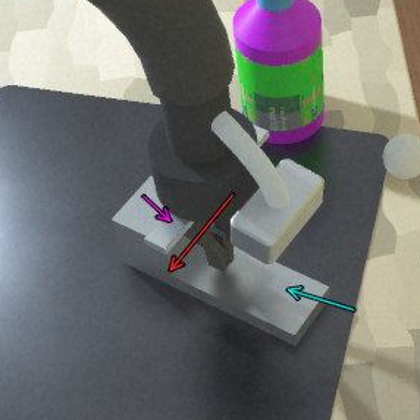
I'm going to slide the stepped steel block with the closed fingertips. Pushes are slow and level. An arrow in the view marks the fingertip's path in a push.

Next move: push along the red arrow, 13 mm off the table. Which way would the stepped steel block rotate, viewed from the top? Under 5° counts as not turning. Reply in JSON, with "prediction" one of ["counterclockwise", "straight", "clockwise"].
{"prediction": "counterclockwise"}
